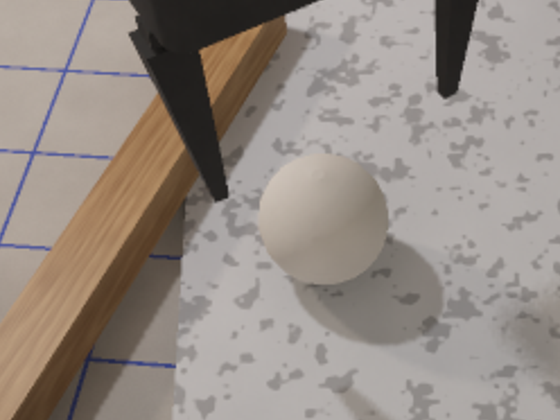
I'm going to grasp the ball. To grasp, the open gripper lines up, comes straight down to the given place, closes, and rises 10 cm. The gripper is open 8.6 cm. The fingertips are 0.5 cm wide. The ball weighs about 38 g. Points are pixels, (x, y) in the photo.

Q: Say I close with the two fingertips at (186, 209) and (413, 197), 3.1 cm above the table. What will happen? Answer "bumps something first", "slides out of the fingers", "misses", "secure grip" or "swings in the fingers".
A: secure grip
